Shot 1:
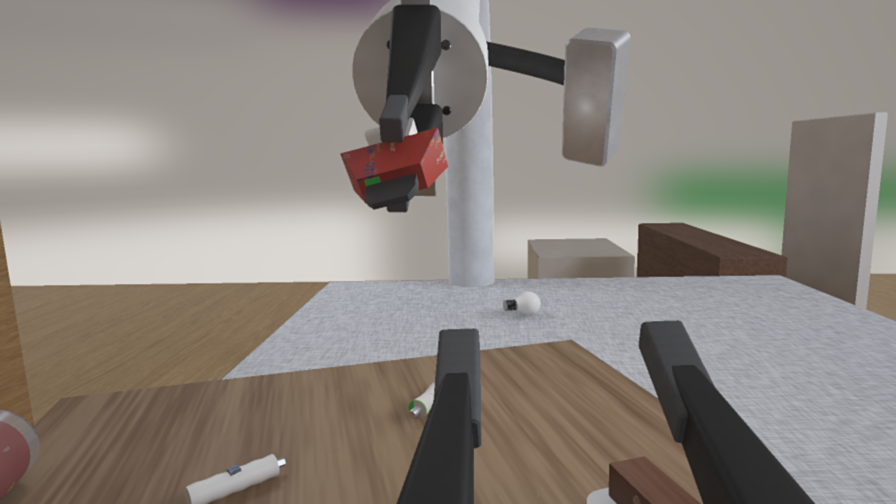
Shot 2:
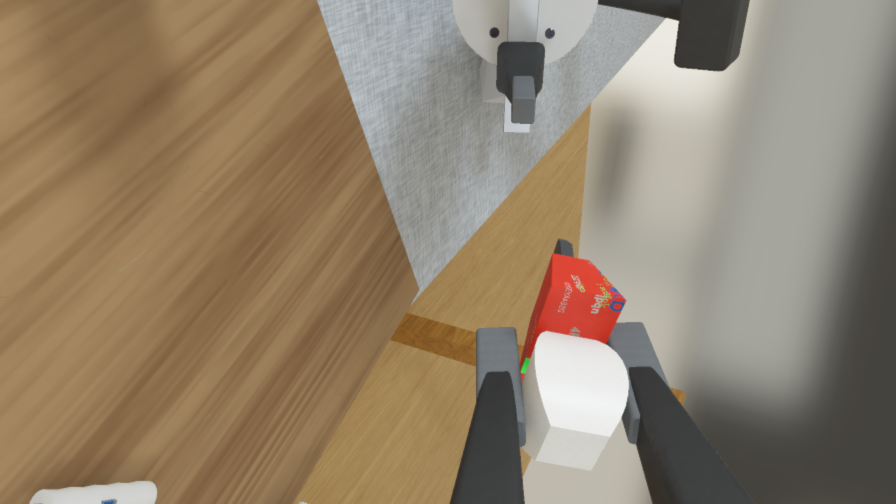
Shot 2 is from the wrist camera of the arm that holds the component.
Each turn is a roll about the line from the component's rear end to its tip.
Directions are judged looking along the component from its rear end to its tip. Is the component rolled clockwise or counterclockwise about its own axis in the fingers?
Clockwise
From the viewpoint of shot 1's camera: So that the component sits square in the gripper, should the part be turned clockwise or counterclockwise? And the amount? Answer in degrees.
Clockwise, 13.5°
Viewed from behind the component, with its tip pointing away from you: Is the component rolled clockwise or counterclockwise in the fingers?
Clockwise
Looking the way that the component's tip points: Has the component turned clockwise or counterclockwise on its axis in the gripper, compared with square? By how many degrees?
Clockwise, 13.5°
